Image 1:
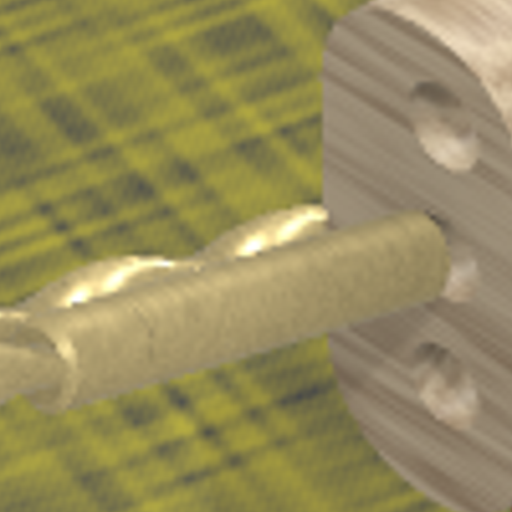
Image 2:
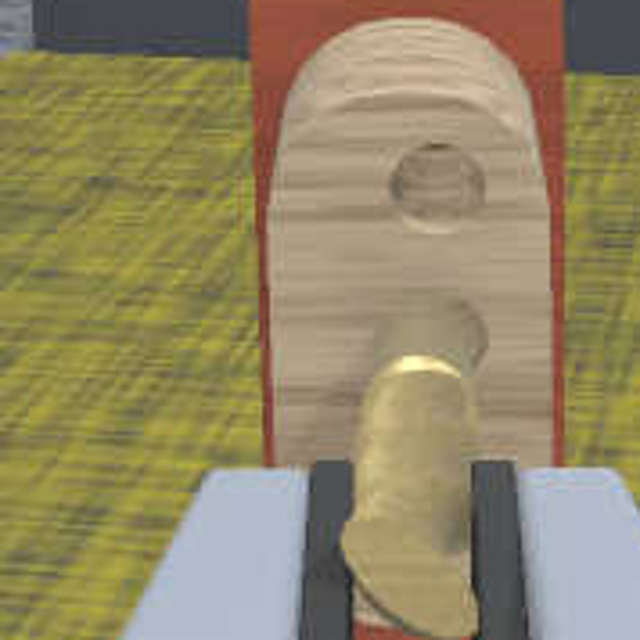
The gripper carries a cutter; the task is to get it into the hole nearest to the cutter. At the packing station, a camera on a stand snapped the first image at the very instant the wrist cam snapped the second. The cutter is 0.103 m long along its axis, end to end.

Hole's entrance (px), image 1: [444, 258]
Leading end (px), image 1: [422, 254]
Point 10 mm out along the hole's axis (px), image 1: [362, 307]
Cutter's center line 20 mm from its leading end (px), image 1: [261, 301]
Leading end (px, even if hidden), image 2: [422, 343]
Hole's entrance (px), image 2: [440, 340]
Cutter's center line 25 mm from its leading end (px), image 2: [420, 378]
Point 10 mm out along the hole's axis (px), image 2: [441, 382]
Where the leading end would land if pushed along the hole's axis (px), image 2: [422, 339]
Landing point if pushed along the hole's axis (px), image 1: [431, 248]
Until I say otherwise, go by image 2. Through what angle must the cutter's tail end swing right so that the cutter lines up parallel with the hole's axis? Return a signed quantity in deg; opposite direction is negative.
0
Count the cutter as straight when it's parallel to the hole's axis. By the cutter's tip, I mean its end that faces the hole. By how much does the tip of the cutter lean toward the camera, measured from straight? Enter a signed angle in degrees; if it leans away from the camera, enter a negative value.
-16°
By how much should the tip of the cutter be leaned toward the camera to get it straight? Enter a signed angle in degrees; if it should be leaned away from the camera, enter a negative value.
16°
